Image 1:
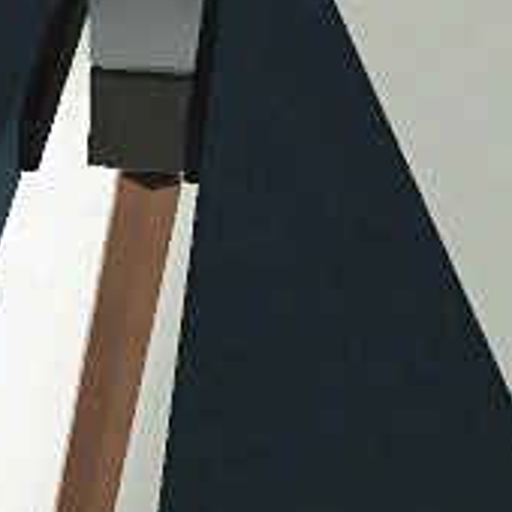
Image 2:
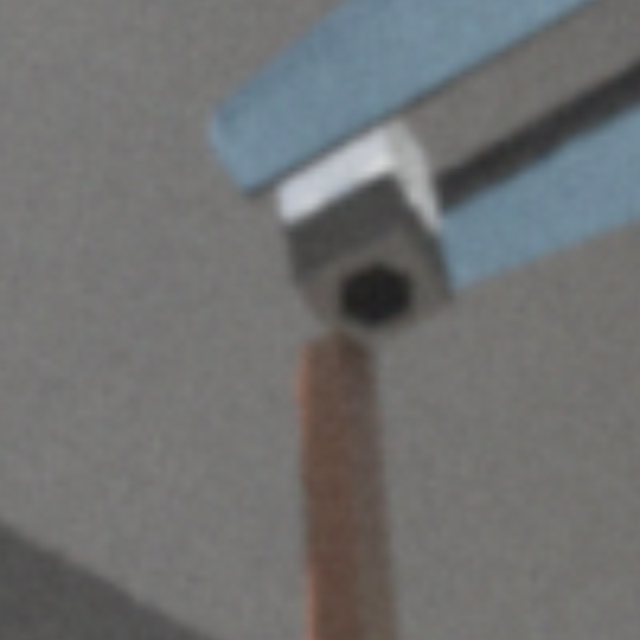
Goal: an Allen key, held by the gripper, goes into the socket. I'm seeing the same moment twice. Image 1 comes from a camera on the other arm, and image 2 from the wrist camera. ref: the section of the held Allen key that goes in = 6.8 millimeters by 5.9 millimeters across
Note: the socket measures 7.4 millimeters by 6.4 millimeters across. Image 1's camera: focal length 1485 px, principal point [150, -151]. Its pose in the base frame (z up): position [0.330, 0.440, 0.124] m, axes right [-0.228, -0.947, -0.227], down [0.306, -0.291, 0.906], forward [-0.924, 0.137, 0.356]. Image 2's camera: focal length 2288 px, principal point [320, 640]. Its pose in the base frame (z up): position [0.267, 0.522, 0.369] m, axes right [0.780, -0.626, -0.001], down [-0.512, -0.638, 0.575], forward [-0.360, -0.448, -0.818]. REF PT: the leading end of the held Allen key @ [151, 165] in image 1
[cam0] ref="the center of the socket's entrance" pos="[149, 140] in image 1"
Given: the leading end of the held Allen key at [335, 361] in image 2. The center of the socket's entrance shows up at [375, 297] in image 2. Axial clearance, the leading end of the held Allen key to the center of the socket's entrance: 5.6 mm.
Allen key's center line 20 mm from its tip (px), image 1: [117, 337]
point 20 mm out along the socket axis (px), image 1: [144, 323]
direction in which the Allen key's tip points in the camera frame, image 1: [0.17, -0.92, -0.36]
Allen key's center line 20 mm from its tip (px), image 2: [344, 498]
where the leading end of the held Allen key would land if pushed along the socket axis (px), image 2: [329, 320]
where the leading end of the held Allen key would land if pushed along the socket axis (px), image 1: [152, 113]

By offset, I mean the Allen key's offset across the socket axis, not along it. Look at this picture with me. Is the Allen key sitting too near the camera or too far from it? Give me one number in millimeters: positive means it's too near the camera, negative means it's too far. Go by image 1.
-4.5 mm

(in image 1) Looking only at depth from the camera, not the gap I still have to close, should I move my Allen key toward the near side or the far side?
Toward the near side.

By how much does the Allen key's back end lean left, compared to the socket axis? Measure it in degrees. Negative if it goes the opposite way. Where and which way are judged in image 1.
+8

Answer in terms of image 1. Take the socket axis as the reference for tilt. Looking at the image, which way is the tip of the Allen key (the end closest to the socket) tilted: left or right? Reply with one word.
right

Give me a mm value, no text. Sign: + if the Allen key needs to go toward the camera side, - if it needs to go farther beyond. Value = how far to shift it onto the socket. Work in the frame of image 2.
1.6

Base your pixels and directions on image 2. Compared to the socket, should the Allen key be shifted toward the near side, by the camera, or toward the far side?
Toward the near side, 1.6 mm.
